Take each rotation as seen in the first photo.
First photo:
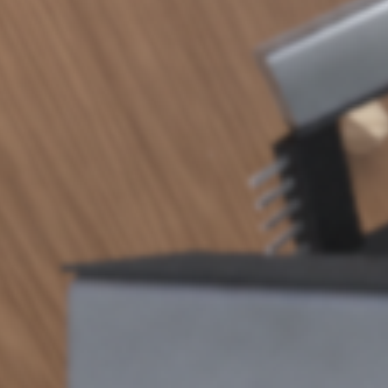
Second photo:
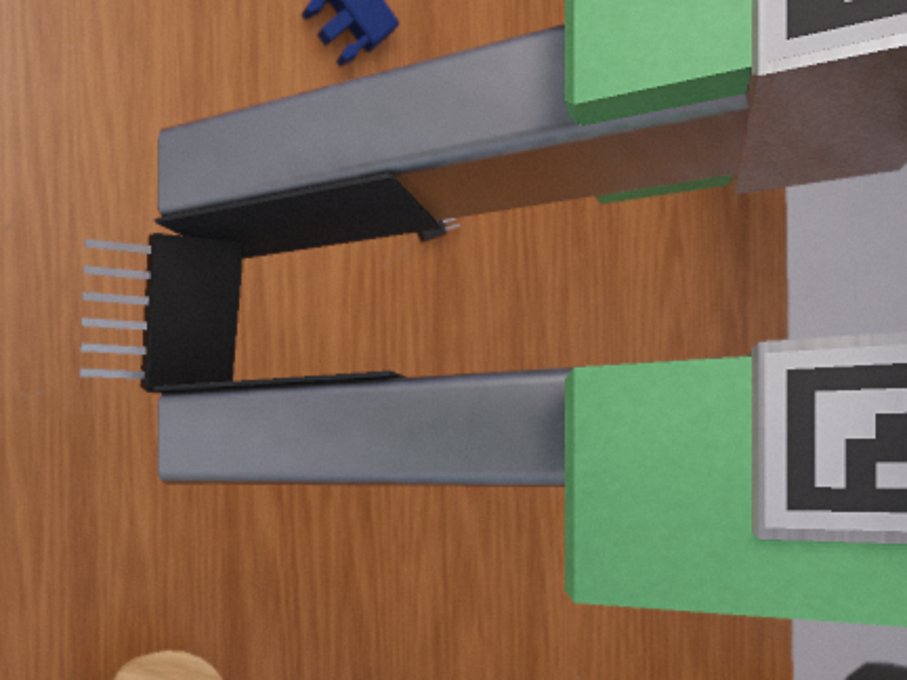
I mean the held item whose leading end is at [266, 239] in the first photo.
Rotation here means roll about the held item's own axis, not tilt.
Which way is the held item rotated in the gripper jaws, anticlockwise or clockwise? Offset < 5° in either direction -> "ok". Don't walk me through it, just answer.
clockwise

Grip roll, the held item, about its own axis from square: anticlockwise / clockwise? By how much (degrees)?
clockwise, 14°
